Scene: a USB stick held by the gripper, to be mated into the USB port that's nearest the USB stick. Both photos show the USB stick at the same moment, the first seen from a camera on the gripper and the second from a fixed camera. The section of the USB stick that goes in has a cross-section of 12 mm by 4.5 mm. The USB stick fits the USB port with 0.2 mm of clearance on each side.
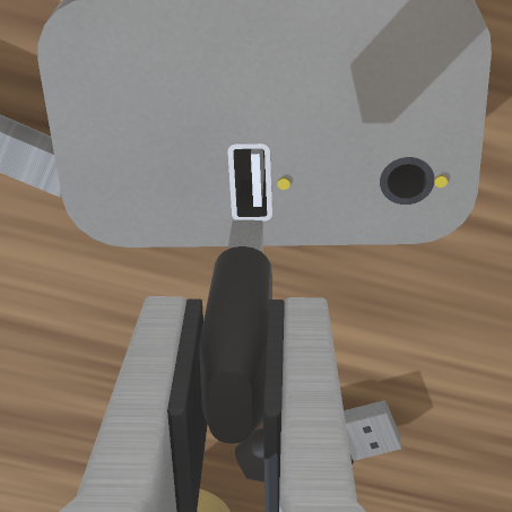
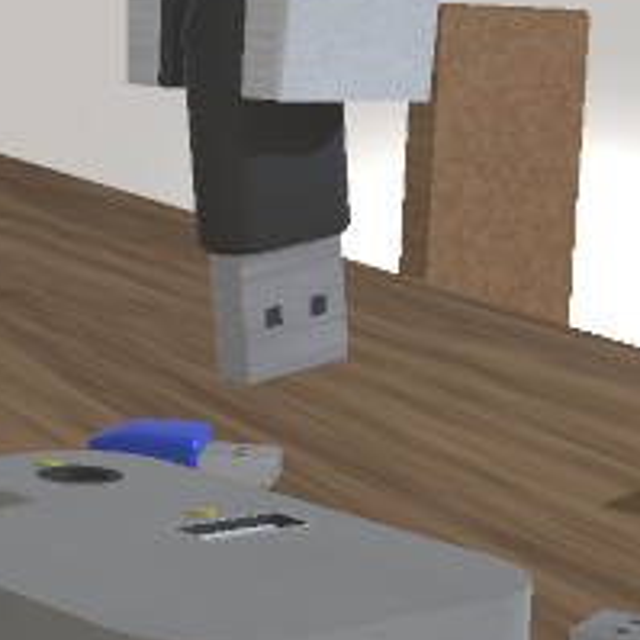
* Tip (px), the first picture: (248, 256)
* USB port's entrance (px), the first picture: (250, 183)
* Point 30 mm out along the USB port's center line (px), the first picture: (239, 298)
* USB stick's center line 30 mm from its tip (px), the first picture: (234, 369)
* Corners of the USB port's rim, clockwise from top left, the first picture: (233, 148), (264, 148), (267, 216), (237, 217)
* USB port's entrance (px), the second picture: (241, 525)
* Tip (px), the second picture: (284, 368)
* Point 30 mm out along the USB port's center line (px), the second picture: (257, 195)
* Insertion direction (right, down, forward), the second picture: [-0.05, 0.99, 0.14]
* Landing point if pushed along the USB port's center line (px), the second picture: (276, 519)
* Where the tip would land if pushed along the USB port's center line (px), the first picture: (252, 207)
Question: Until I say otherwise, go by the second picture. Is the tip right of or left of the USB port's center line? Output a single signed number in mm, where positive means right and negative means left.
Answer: 3
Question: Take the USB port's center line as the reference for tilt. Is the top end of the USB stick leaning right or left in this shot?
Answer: Left.
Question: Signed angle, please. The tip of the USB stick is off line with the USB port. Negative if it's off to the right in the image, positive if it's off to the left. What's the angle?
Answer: -7°
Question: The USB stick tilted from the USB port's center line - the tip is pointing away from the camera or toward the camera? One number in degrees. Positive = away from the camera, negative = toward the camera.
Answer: 5
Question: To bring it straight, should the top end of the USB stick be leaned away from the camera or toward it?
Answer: Lean it 5 degrees away from the camera.
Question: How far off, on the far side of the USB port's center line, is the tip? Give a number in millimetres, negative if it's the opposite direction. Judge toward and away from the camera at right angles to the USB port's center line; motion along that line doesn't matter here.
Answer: 3
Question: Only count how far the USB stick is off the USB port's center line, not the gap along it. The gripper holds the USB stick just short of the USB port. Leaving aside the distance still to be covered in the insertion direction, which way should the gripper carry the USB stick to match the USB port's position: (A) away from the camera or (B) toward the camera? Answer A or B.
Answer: B
